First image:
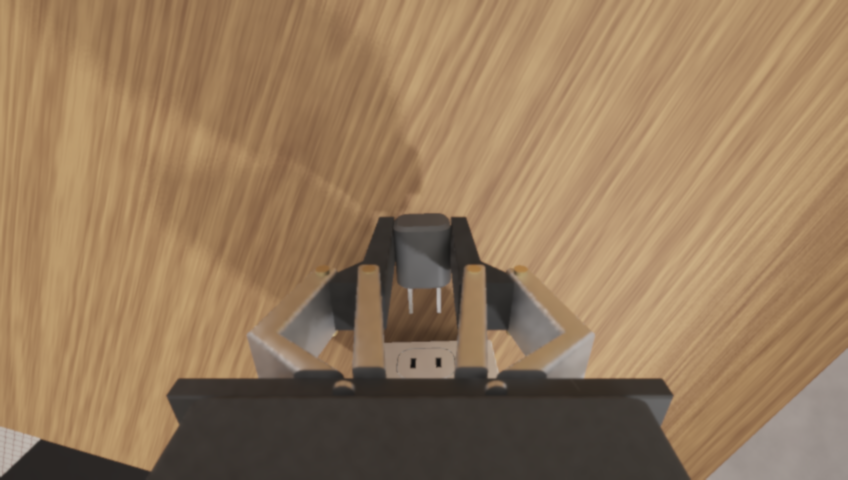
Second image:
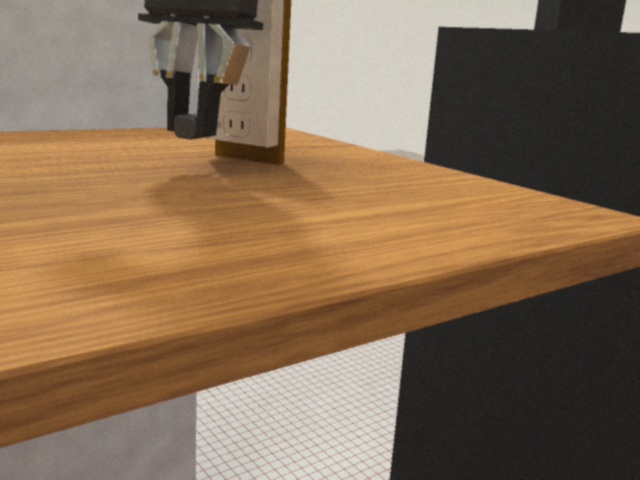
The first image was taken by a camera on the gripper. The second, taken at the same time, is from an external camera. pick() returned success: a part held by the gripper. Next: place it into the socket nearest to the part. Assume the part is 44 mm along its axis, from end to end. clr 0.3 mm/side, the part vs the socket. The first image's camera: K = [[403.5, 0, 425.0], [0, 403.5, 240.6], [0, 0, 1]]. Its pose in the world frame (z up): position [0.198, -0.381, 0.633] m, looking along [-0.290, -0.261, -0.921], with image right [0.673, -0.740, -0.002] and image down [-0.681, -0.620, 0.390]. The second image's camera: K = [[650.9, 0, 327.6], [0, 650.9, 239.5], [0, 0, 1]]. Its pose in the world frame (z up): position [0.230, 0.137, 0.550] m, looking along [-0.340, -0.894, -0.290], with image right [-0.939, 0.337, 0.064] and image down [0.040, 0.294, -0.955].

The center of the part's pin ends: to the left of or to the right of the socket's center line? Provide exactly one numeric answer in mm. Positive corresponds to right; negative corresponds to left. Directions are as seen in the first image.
0.7

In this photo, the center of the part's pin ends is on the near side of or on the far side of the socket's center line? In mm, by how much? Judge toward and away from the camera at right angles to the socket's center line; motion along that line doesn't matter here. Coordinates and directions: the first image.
3.1 mm to the near side
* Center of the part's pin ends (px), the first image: (425, 309)
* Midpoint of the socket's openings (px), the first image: (425, 362)
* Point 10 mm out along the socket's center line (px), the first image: (425, 346)
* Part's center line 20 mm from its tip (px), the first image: (423, 271)
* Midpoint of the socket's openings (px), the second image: (236, 124)
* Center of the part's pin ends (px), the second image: (215, 123)
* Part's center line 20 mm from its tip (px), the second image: (201, 125)
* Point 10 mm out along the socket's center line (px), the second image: (230, 125)
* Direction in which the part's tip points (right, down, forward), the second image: [0.44, -0.23, 0.87]
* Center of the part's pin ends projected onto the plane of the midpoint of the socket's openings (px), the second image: (235, 120)
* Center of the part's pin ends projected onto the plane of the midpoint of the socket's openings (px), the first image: (427, 366)

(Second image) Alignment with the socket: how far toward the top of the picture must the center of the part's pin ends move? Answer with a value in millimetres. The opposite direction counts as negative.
-3.2

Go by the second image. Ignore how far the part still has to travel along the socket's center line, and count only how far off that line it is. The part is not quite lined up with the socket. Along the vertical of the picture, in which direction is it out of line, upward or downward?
Upward
